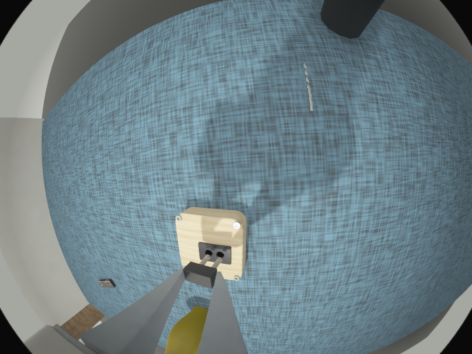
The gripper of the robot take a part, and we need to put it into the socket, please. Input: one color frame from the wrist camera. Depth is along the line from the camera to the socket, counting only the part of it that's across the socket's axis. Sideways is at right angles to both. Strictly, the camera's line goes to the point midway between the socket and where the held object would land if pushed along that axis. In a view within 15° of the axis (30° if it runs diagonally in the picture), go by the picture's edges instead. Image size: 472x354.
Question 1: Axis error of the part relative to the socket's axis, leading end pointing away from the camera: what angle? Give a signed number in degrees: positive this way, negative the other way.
-5
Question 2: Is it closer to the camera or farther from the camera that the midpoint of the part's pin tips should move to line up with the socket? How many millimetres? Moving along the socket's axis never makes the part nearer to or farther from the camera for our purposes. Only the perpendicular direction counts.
farther, 4.1 mm
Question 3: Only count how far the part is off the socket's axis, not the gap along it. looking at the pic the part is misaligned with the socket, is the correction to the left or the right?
to the left
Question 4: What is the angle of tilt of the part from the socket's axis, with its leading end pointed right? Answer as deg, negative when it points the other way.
5
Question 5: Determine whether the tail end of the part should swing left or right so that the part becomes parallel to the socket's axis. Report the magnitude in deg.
right, 5°
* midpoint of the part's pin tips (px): (214, 258)
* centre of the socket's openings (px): (214, 254)
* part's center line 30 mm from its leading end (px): (198, 277)
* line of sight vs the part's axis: 45°
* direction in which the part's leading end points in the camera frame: [0.32, -0.16, 0.93]
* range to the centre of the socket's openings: 17.3 cm
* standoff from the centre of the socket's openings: 10.6 mm
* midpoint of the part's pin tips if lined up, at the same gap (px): (210, 260)
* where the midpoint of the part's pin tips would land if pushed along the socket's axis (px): (217, 252)
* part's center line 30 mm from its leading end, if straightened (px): (202, 278)
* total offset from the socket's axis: 4.4 mm
